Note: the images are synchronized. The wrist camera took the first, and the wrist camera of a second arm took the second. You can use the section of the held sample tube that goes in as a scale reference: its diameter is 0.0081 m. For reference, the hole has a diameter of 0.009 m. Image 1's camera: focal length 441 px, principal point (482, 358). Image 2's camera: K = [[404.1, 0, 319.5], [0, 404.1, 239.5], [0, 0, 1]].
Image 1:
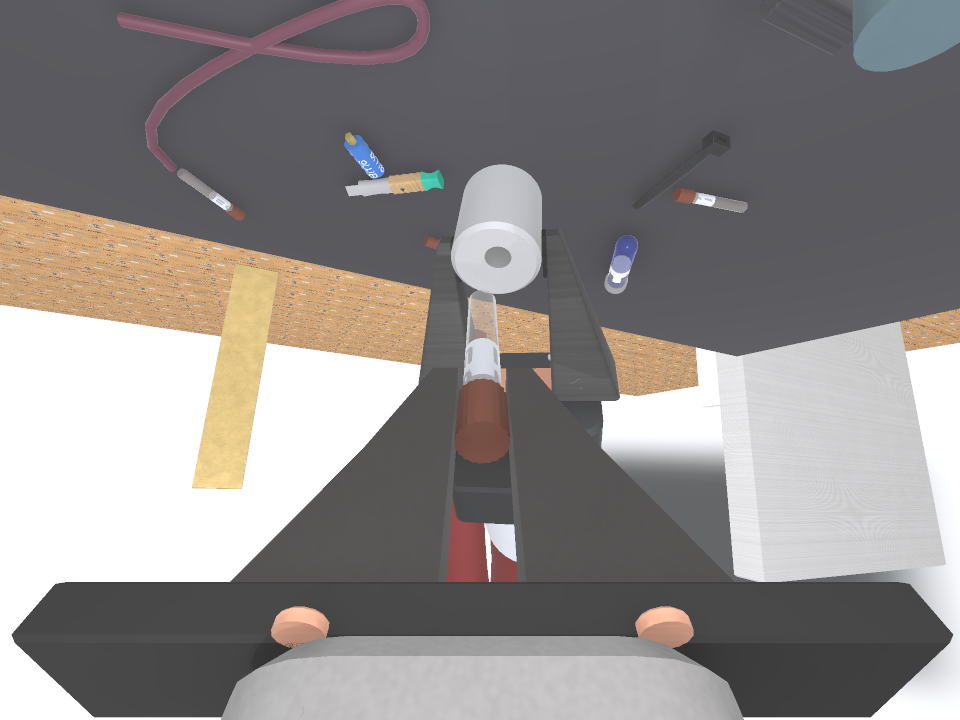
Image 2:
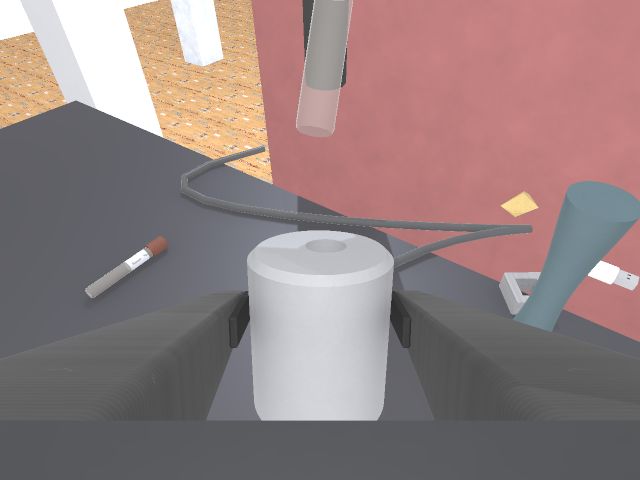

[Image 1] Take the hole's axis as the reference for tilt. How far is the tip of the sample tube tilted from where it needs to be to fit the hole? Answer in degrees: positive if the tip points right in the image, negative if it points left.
-3°
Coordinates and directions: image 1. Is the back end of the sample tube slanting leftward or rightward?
It slants rightward.
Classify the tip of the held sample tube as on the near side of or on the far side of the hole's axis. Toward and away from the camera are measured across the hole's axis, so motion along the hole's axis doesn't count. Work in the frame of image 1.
Near side
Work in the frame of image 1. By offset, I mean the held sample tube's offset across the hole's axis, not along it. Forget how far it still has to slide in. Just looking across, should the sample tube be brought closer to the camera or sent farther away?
farther away
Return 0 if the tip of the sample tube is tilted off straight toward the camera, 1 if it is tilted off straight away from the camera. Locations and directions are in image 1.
1
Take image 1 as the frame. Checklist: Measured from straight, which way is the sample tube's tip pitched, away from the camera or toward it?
The tip is pitched 21° away from the camera.
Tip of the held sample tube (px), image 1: (482, 301)
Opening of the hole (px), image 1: (497, 257)
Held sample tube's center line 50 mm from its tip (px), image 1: (482, 403)
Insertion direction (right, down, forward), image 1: [0.09, -0.78, 0.62]
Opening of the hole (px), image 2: (325, 245)
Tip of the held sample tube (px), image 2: (314, 131)
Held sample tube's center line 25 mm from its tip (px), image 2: (331, 13)
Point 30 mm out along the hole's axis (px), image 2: (327, 100)
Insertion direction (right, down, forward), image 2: [-0.01, 0.95, 0.31]
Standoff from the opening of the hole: 24 mm
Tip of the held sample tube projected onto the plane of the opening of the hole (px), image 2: (313, 240)
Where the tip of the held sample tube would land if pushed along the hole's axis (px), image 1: (488, 250)
